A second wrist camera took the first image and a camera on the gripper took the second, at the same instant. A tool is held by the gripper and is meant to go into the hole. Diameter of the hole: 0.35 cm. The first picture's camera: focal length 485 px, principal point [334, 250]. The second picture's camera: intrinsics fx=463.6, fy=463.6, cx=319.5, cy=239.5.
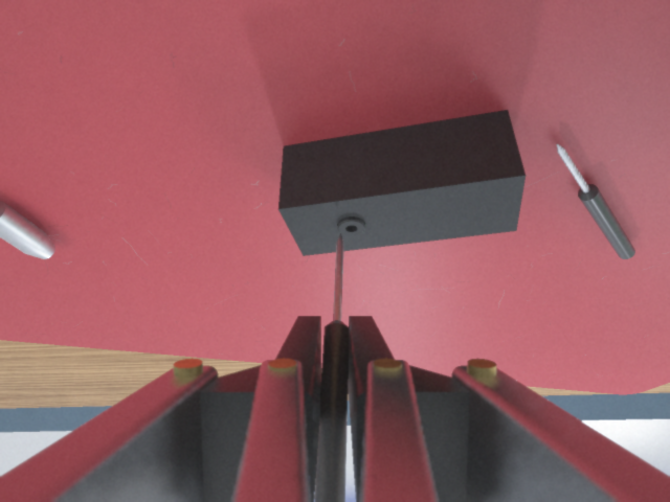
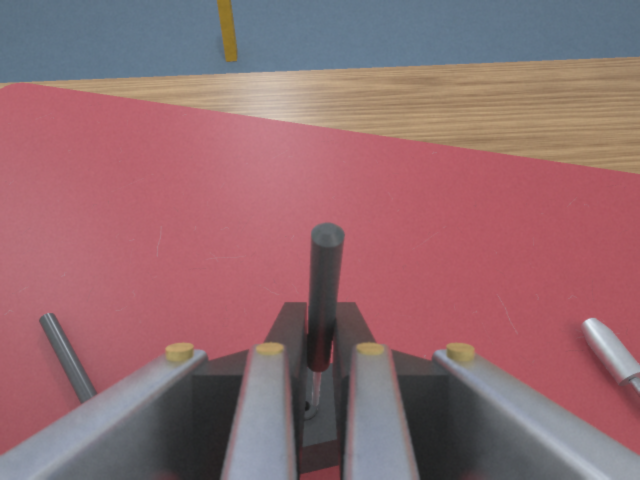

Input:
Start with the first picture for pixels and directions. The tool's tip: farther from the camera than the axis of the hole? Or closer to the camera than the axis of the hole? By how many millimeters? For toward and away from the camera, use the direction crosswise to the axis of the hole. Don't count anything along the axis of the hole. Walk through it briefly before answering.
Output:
The first picture: tip at [340, 233], hole at [351, 228]
The second picture: tip at [314, 406], hole at [304, 406]
Let g be the gap along the axis, d the offset away from the first picture's camera, and s the offset to the right in the first picture
s ≈ -3.2 mm
In the first picture it looks 1.3 mm out along the axis: 0.82 g + 0.57 d + 0.01 s = 1.3
In the second picture it looks -0.4 mm out along the axis: 0.41 g + 0.91 d + 0.04 s = -0.4
Solving: g = 2.7 mm, d = -1.5 mm
=> 1.5 mm closer
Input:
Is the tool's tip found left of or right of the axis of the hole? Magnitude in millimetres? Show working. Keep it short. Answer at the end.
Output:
Tip at [340, 233], hole at [351, 228]
Gap along the axis ≈ 2.7 mm
Pushed straight in, it lands at [340, 225]
Its miss has a component of 10.9 px left
Scale that way ≈ 3.44 px/mm
Offset = 10.9 / 3.44 = 3.2 mm
=> 3.2 mm left
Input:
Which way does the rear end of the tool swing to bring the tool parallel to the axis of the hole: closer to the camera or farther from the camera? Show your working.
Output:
If it were straight, the tool would be seen about 56° from end-on
It's seen about 54° from end-on
Its rear end leans 56 - 54 = 2° closer to the camera, so its tip points farther from the camera
=> Farther
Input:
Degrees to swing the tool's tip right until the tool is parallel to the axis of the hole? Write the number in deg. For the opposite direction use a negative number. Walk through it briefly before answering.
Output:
Tip at [340, 233]
50 mm back along its center line: [333, 410]
If it were straight, that would be at [341, 412]
The difference has a component of 8.2 px left
At about 4.34 px/mm, that's 8.2 / 4.34 = 1.9 mm
Its rear end leans asin(1.9 / 50) = 2° that way, so its tip points right
=> -2
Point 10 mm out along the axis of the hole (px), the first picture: [352, 258]
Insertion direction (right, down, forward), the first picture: [0.00, -0.85, 0.53]
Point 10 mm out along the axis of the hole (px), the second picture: [304, 391]
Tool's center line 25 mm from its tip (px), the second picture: [317, 369]
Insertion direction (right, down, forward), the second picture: [0.00, 0.69, 0.72]
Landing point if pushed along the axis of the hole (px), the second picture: [314, 410]
